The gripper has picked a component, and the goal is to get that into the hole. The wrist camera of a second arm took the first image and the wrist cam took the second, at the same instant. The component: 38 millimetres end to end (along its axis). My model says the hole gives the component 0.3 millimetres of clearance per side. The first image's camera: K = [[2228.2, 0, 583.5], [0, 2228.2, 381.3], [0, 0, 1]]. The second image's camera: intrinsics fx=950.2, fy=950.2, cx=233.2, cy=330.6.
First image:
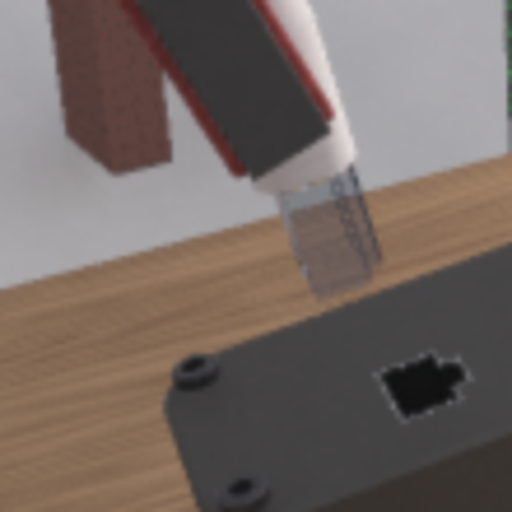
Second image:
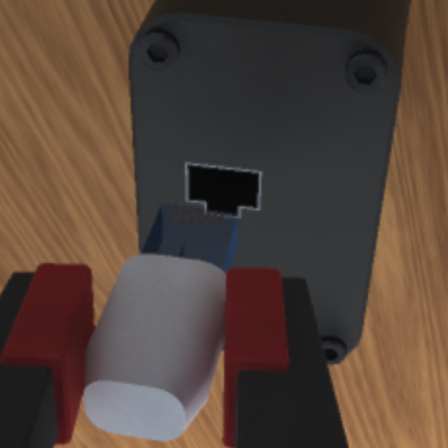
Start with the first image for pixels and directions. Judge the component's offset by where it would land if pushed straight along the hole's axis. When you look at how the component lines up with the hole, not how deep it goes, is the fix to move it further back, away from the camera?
Yes

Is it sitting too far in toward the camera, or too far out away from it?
Too far in toward the camera

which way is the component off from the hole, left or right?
left

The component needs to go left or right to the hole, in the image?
Right
